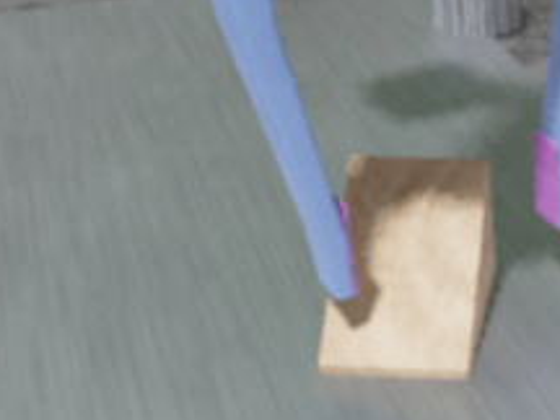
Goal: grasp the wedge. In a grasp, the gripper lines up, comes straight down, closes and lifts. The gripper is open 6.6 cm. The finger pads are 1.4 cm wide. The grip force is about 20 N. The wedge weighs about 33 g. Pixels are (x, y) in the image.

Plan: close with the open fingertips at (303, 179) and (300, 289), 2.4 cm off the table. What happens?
The fingers miss it, and close on air.
